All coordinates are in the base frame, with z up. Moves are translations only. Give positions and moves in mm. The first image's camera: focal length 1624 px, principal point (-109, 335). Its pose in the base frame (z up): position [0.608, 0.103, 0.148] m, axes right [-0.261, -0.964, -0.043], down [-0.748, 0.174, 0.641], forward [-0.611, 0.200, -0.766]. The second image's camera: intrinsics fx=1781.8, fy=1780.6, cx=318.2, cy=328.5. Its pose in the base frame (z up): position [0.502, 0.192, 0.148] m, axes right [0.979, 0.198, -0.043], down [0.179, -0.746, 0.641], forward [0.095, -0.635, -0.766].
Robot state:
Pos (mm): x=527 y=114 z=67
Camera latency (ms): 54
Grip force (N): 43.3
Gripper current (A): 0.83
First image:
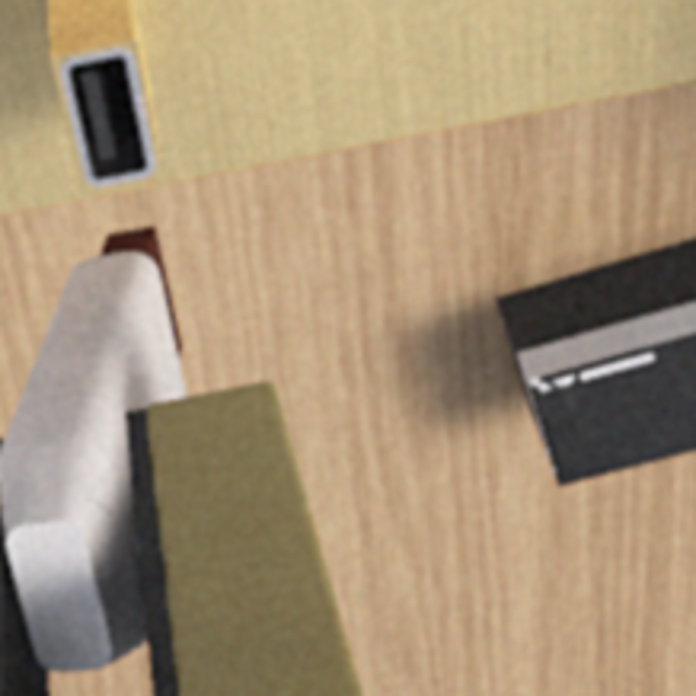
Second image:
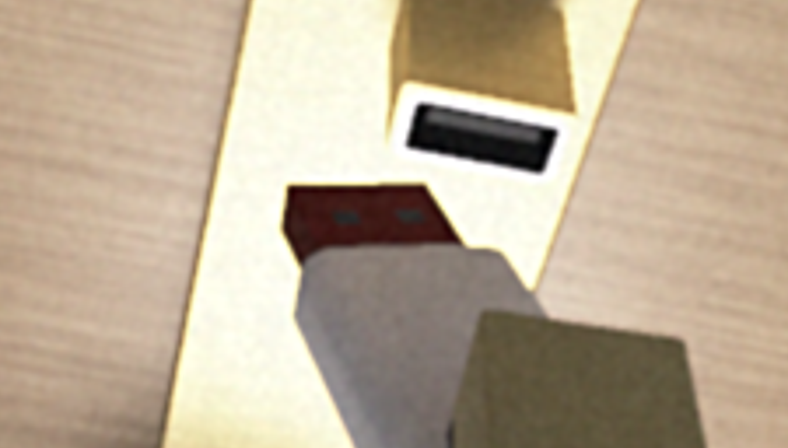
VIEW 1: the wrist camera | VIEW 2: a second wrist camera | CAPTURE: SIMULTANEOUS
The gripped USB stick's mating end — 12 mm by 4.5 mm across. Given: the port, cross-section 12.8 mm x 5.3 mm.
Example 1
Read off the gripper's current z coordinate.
67 mm

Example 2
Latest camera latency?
54 ms
